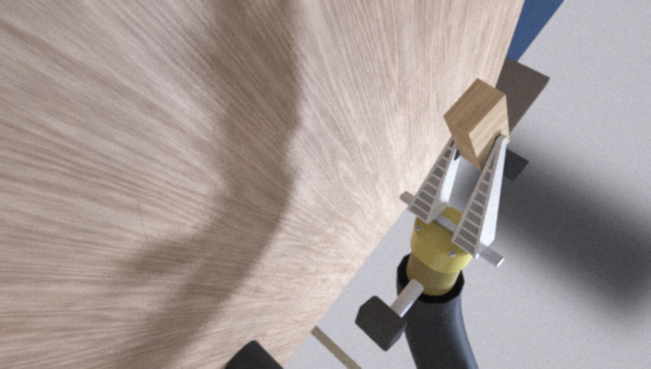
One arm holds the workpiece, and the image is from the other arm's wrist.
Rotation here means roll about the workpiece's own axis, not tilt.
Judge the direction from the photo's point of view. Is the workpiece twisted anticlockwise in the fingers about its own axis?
no
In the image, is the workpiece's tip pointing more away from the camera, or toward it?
toward
